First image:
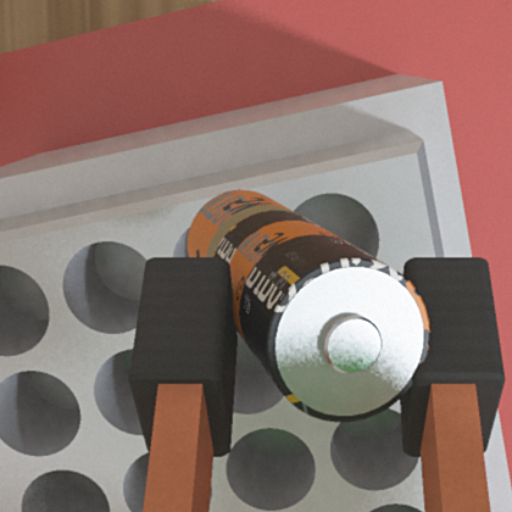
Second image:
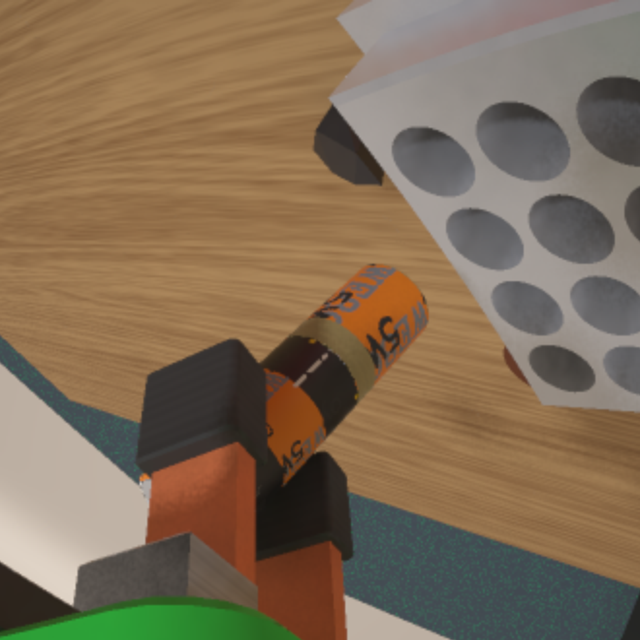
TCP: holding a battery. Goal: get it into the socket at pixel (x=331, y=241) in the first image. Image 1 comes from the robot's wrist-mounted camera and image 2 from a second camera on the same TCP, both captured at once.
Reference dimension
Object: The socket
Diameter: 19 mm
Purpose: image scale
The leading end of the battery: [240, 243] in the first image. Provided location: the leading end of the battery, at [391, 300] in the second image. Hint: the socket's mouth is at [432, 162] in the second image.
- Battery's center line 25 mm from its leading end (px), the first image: [271, 271]
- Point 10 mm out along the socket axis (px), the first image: [331, 251]
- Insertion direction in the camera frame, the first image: [0.00, -0.29, 0.96]
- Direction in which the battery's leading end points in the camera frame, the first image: [-0.25, -0.27, 0.93]
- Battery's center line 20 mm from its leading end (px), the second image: [337, 355]
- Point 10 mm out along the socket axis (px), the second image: [414, 192]
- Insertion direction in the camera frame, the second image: [0.51, -0.82, 0.26]
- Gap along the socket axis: 26.4 mm
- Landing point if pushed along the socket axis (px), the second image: [440, 217]
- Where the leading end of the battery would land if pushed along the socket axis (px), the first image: [250, 219]

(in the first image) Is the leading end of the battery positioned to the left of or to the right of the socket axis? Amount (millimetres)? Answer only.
Left, 15.7 mm

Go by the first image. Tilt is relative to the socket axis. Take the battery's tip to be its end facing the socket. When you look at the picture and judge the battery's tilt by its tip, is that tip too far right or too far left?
The tip is too far left.

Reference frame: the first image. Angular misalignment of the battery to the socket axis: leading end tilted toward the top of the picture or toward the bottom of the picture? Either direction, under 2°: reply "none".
none

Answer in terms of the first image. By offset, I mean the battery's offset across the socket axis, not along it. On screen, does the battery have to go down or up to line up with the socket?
Down
